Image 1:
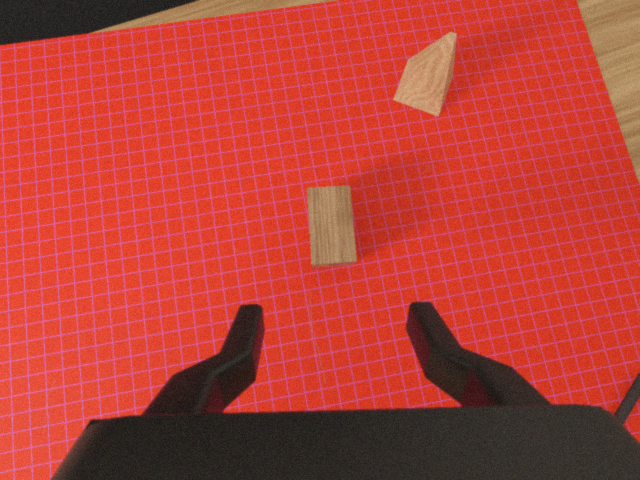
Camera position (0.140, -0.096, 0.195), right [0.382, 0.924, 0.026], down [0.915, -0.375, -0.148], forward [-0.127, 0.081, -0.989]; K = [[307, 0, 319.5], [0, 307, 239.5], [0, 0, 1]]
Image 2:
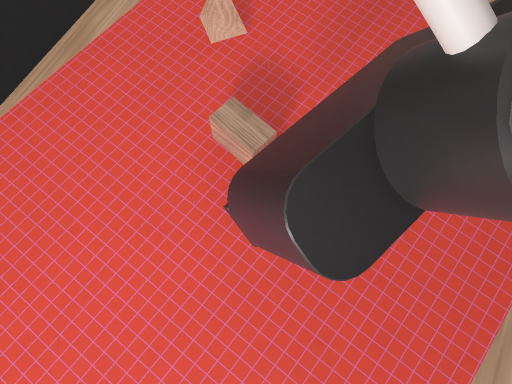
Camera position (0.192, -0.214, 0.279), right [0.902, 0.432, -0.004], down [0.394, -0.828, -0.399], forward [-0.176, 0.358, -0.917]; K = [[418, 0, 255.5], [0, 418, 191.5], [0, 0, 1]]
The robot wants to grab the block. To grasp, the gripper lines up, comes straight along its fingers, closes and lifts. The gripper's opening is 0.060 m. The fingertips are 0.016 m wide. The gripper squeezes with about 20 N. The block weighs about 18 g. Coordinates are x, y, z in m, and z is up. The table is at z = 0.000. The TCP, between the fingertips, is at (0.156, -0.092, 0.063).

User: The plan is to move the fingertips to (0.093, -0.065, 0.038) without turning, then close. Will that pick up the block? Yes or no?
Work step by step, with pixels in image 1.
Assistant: Open fingertips: (275, 180) and (388, 180)
Their height above the table: 0.038 m
Way in: clear.
Between the pads: nothing. They close 0.006 m short of it.
Answer: No

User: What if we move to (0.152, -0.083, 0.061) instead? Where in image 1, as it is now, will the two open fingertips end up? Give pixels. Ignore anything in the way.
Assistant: (279, 302) and (419, 300)

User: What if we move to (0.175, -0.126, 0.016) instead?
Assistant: (229, 366) and (338, 364)

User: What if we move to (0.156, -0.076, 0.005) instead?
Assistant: (303, 298) and (402, 297)

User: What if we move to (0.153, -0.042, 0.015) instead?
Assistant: (354, 272) and (455, 271)

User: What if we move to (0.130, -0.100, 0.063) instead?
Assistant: (223, 267) and (364, 265)

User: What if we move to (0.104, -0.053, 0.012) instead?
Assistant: (305, 204) and (403, 204)

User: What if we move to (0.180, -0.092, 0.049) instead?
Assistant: (287, 366) and (419, 363)

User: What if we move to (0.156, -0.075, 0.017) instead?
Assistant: (303, 299) and (408, 297)
